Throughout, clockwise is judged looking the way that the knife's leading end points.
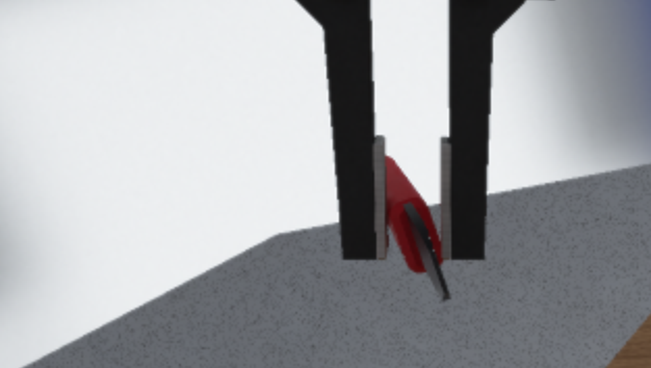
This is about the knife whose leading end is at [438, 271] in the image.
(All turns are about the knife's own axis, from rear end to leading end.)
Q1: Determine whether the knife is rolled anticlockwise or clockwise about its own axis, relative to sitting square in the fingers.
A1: Clockwise
